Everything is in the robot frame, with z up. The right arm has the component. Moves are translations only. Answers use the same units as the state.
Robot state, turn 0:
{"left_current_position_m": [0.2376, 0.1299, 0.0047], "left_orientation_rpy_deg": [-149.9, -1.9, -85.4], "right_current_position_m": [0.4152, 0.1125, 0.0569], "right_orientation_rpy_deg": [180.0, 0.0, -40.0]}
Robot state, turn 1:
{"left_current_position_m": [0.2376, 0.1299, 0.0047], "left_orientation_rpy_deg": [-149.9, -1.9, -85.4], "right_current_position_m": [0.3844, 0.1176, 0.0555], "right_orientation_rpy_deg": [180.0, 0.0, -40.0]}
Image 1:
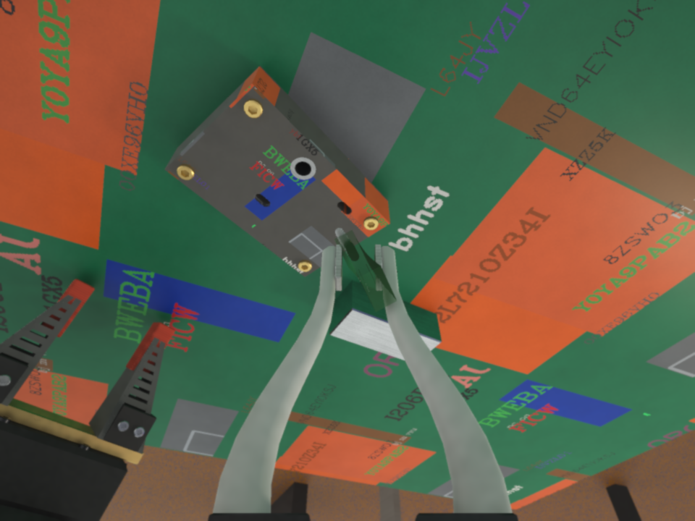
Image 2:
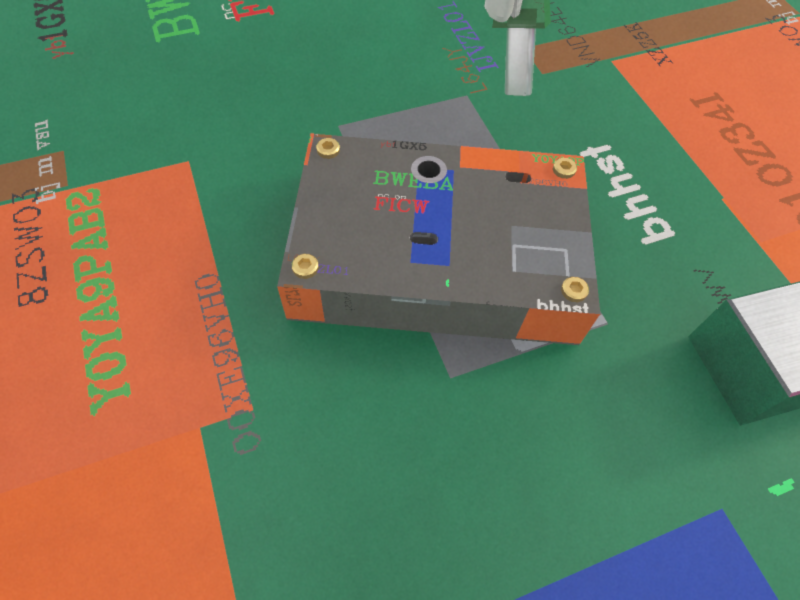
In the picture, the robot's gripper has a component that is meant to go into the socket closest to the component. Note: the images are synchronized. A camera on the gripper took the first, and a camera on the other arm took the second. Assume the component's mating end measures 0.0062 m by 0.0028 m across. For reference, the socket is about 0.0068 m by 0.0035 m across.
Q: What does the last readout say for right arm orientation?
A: [180.0, 0.0, -40.0]
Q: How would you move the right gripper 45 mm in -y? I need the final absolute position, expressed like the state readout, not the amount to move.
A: [0.3844, 0.0726, 0.0555]
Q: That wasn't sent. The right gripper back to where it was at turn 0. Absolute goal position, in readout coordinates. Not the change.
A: [0.4152, 0.1125, 0.0569]
